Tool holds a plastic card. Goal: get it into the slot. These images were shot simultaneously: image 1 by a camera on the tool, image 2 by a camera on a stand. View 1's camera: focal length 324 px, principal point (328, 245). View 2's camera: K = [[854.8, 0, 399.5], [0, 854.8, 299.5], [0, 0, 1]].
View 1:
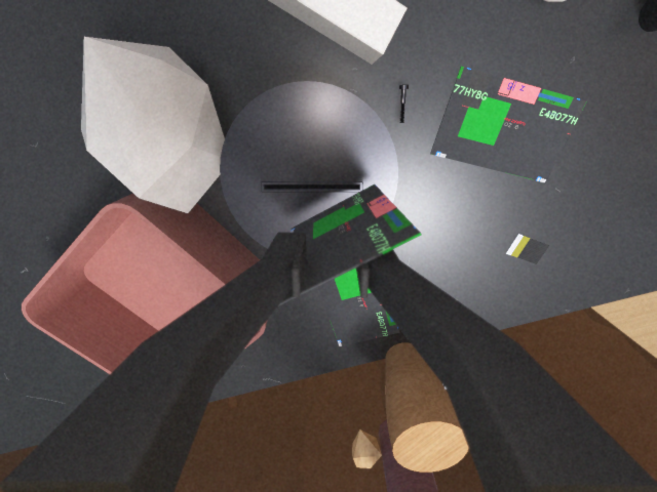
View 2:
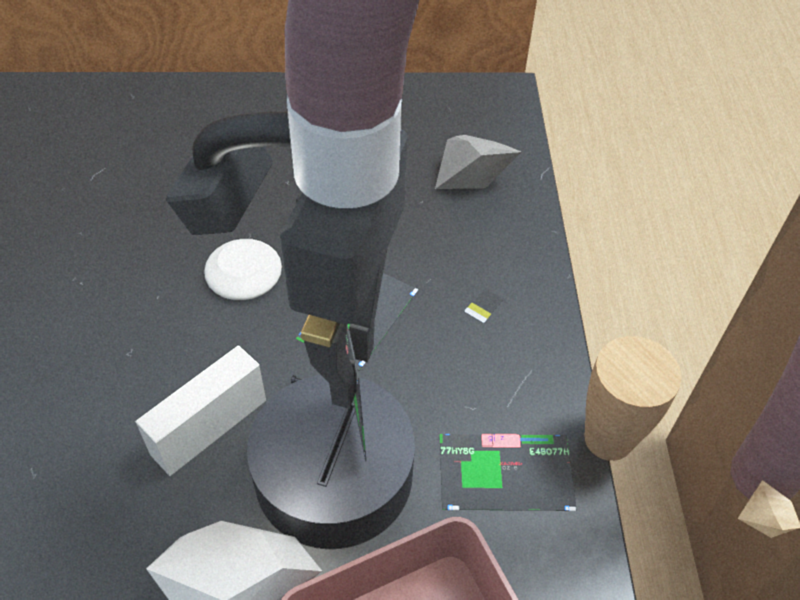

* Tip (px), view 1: (332, 206)
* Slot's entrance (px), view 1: (312, 187)
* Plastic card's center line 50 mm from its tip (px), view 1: (337, 235)
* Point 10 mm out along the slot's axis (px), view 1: (311, 191)
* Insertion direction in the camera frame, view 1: [0.00, -0.40, 0.92]
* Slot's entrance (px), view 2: (337, 442)
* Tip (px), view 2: (358, 423)
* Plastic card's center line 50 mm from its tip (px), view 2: (353, 376)
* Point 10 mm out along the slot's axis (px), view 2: (337, 434)
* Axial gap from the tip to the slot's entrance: 8.0 mm
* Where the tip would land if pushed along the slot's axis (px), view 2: (358, 430)
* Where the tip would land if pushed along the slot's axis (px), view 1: (332, 203)
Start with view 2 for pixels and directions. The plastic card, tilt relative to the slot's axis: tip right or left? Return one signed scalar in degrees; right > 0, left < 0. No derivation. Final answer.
+1.8
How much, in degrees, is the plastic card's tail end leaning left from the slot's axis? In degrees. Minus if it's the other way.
+1.8
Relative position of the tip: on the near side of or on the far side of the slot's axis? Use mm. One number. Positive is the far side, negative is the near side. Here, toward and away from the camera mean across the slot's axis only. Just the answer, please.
+7.4
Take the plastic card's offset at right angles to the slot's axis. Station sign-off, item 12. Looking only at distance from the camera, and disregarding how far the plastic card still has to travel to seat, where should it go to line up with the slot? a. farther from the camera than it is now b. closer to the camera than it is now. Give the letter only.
b
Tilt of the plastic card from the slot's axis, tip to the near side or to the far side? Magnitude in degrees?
Near side, 2.7°
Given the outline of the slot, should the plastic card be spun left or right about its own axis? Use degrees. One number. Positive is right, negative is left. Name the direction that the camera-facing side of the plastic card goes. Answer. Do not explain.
-28.3
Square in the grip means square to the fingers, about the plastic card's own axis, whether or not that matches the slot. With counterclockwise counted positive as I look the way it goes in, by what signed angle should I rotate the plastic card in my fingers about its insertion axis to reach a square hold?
-28.3°
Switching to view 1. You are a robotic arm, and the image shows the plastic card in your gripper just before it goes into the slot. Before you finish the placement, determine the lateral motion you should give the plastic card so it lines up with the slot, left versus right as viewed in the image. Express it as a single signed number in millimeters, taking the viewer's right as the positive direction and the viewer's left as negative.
-11.8 mm
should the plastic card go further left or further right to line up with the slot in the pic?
further left
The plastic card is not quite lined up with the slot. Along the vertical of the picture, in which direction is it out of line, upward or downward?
Downward
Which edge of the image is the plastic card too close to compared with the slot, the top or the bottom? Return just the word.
bottom
